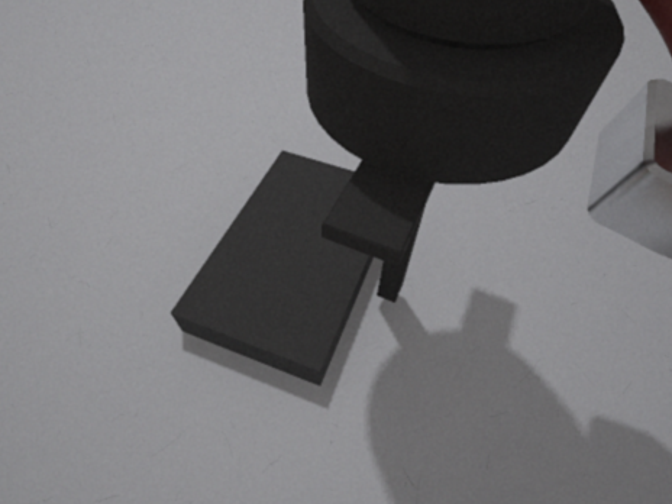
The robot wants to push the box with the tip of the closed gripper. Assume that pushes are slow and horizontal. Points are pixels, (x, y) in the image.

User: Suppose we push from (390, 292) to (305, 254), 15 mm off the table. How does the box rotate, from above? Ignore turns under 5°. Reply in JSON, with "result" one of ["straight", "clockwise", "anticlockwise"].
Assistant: {"result": "straight"}
